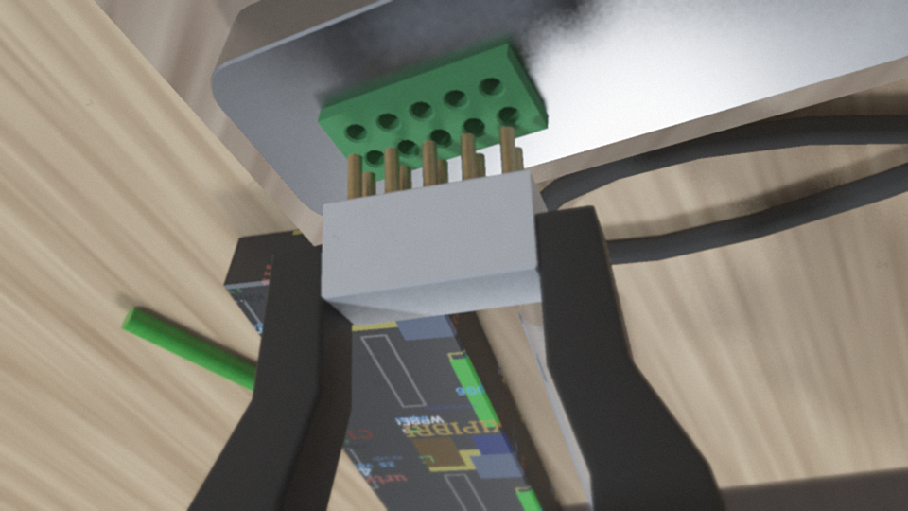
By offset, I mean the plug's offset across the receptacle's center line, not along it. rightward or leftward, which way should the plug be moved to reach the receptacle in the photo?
leftward
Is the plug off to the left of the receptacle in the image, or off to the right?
It's off to the right.
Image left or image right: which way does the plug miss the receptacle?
Image right
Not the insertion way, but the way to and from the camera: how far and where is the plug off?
1.4 mm too far from the camera
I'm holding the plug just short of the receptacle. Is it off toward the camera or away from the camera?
It's off away from the camera.
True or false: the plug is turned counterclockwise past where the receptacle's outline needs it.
False
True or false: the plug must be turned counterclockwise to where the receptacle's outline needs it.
True
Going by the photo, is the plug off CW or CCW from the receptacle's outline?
It's off 12.2° CW.
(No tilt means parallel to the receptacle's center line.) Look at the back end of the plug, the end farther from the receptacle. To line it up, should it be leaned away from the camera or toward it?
Toward it
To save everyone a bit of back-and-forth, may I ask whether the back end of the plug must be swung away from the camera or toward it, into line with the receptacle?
Toward
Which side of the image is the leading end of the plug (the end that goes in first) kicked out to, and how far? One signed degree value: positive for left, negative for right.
10.2°
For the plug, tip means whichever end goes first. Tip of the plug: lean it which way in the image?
Right
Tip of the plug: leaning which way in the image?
Left
